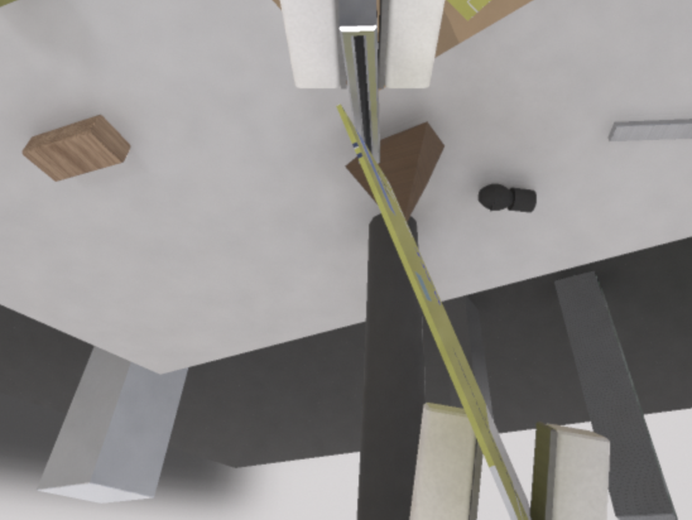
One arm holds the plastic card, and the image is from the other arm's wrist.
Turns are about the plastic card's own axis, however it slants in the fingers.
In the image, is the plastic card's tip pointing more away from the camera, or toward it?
Away
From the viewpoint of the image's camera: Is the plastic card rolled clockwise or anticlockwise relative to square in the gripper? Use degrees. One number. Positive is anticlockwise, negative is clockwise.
11.1
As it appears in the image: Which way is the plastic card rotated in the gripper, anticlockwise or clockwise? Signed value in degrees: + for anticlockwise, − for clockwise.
11.1
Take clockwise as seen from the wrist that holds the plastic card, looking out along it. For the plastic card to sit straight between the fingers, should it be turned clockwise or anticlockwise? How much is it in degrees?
11.1 deg clockwise
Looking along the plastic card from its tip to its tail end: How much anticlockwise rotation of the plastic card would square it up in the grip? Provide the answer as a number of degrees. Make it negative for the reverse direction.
11.1
